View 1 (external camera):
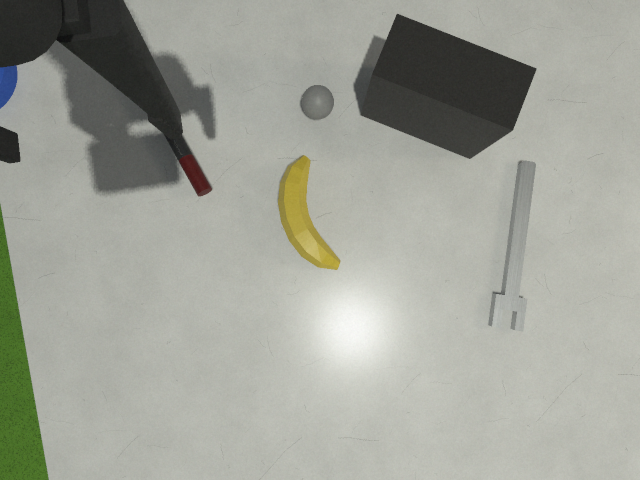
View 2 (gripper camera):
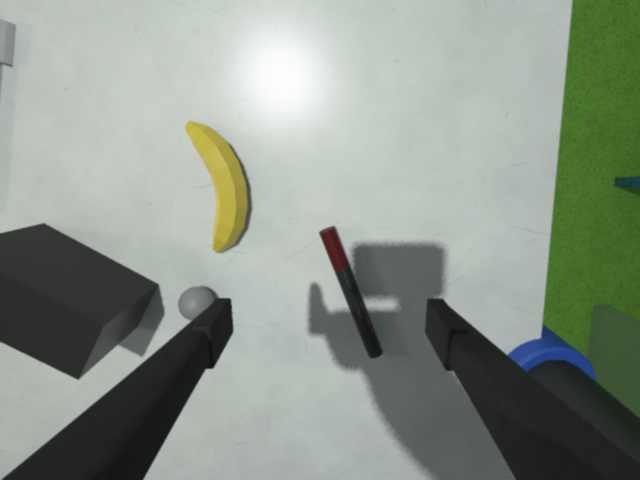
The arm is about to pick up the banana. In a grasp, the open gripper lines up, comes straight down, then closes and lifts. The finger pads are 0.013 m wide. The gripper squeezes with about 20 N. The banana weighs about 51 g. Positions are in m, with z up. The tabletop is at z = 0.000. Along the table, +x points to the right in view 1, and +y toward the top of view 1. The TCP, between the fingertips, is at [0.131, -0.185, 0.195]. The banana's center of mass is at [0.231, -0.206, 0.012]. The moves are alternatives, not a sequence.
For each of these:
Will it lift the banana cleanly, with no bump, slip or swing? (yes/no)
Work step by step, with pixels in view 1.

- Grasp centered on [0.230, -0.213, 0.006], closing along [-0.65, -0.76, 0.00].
Open fingertips: [276, 253] and [325, 195]
Their height above the table: 0.006 m
Way in: clear.
The fingers overlap it by 0.019 m from their tips.
Width at the pads: 0.039 m
Once gripped, the pads press on it about 5° from head-on.
Weight: about 51 g
Center of mass: [301, 216], 0.009 m horizontally from the middle of where it's gripped
The pads can hold that.
Answer: yes

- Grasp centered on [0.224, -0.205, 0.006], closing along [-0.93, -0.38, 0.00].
Open fingertips: [259, 231] and [330, 202]
Their height above the table: 0.006 m
Way in: clear.
The fingers overlap it by 0.019 m from their tips.
Width at the pads: 0.030 m
Once gripped, the pads press on it about 5° from head-on.
Weight: about 51 g
Center of mass: [301, 216], 0.007 m horizontally from the middle of where it's gripped
The pads can hold that.
Answer: yes
